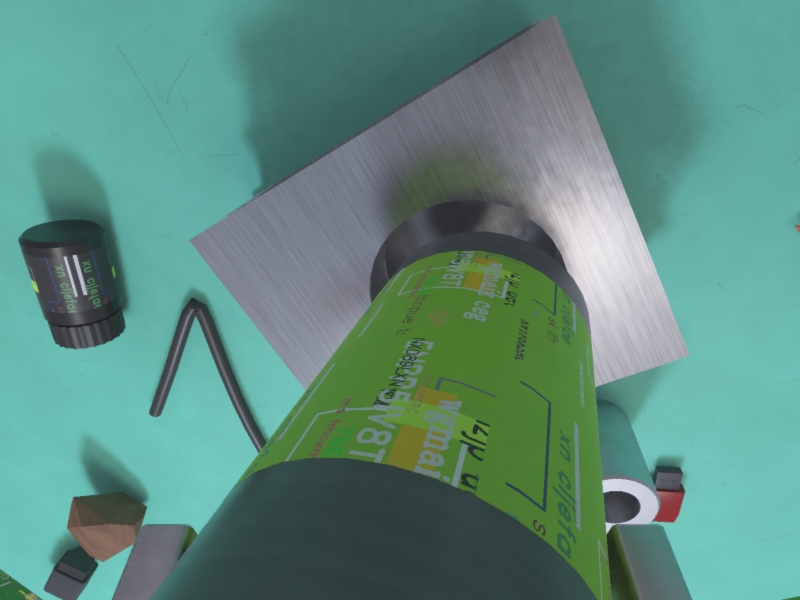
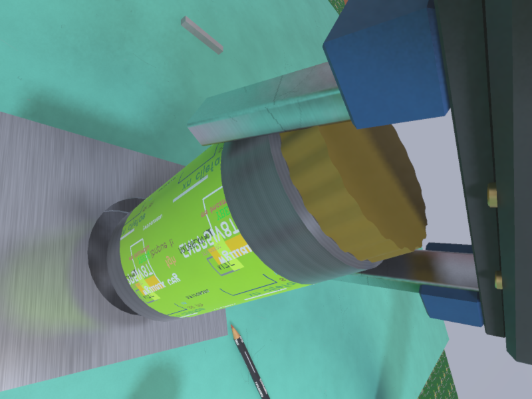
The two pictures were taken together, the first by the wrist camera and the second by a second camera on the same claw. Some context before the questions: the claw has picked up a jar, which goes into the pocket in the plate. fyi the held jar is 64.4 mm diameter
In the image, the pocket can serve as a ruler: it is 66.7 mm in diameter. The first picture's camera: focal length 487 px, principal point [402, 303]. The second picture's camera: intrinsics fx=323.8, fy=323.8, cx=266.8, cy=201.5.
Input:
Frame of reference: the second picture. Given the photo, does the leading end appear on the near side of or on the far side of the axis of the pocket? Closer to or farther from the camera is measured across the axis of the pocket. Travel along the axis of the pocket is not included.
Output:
far side
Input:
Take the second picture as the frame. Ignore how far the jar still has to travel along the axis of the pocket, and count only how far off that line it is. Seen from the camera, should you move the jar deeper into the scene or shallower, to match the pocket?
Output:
Shallower
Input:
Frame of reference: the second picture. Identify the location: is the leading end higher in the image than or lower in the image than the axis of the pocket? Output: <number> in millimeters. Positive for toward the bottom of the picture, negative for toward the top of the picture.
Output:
6.4
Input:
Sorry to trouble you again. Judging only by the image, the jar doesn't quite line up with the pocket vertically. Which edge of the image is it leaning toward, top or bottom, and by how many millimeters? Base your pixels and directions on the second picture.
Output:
Bottom, 6.4 mm
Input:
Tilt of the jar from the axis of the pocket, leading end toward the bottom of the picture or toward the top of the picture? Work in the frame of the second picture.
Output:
down
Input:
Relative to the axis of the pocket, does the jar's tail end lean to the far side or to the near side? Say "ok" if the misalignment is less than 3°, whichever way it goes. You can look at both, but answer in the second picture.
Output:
near side
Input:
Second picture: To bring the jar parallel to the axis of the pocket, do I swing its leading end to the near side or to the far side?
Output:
near side
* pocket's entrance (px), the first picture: [466, 296]
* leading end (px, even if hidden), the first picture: [481, 326]
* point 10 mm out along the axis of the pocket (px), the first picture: [465, 311]
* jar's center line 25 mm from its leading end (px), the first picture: [467, 371]
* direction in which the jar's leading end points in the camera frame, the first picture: [0.29, -0.45, 0.84]
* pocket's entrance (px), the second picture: [148, 253]
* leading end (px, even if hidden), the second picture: [167, 260]
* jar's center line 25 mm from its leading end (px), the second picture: [192, 247]
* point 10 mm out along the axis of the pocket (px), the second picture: [159, 250]
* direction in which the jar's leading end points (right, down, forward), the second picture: [-0.69, 0.37, 0.62]
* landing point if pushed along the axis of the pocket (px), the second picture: [153, 264]
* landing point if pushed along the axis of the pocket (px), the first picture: [481, 307]
